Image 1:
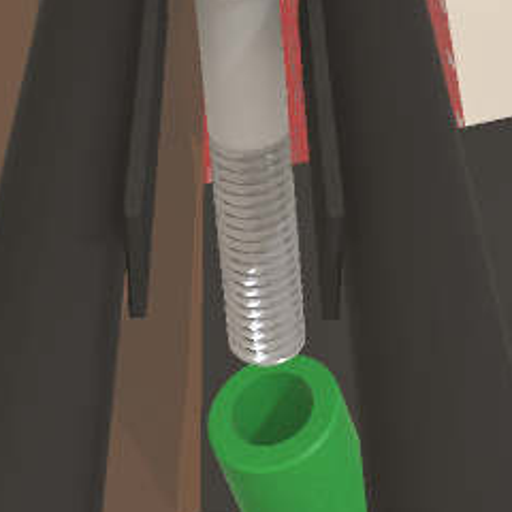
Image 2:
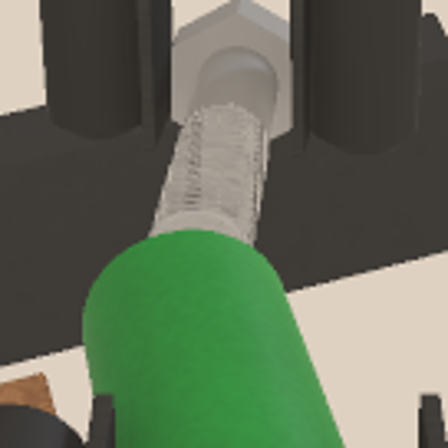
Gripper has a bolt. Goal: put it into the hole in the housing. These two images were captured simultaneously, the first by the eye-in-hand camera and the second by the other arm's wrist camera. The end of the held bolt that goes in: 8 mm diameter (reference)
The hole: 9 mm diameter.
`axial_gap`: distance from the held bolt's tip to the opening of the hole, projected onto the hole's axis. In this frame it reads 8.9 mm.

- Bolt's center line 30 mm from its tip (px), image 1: (243, 78)
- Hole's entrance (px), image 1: (272, 408)
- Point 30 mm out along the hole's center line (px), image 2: (134, 143)

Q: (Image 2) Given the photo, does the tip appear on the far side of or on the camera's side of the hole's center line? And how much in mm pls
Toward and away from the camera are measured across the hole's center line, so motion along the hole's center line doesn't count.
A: Far side, 0.7 mm

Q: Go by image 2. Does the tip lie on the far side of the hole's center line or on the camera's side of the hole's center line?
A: Far side
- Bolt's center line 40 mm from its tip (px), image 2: (235, 91)
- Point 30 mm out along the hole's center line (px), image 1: (178, 186)

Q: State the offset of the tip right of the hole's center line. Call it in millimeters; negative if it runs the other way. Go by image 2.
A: 2.2

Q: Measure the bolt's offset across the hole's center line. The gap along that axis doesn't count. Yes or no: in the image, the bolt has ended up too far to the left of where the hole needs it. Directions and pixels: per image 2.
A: No
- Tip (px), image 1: (267, 339)
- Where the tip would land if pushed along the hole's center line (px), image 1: (292, 402)
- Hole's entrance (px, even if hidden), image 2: (184, 319)

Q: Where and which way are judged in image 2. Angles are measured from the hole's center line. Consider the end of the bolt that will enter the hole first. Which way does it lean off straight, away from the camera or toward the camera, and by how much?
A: Toward the camera, 8°

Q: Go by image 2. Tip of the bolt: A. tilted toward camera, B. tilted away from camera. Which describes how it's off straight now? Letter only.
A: A
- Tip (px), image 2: (197, 258)

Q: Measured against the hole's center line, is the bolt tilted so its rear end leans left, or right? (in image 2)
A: Right

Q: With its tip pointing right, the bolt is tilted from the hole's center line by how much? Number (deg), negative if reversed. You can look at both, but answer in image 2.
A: -12
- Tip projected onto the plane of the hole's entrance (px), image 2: (216, 317)
